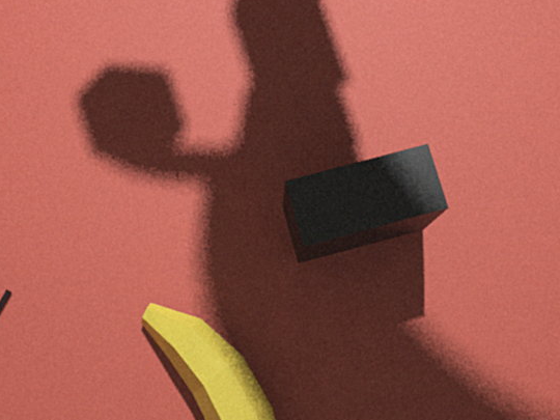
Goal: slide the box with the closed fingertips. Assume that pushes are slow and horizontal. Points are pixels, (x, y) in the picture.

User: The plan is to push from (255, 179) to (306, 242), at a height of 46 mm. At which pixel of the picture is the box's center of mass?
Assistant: (359, 207)

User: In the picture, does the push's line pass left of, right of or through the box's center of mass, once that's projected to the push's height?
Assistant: Left of it

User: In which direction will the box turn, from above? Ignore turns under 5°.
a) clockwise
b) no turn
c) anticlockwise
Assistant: c
